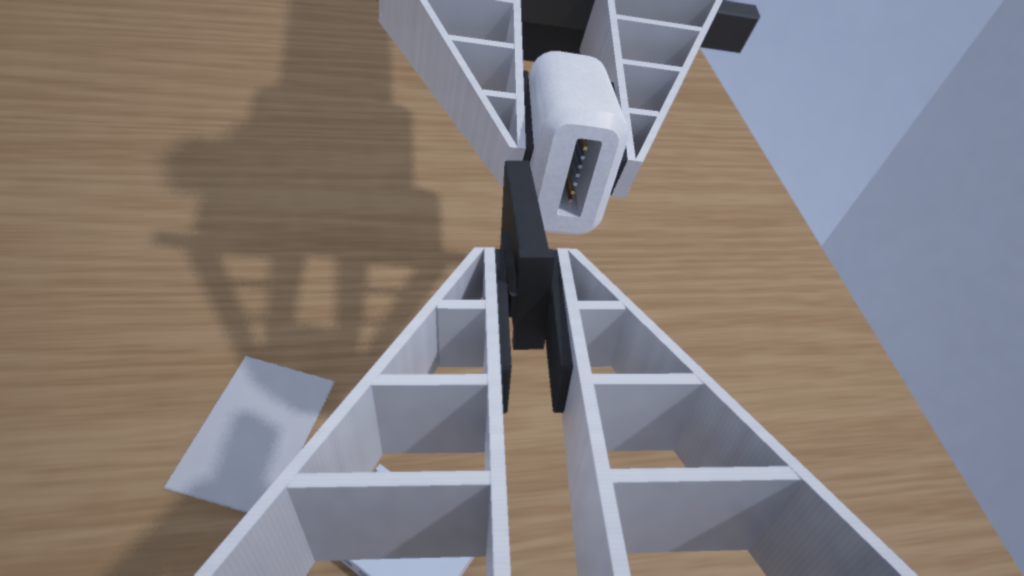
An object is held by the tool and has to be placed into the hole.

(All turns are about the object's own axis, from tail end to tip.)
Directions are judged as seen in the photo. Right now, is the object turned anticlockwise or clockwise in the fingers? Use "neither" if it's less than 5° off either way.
neither
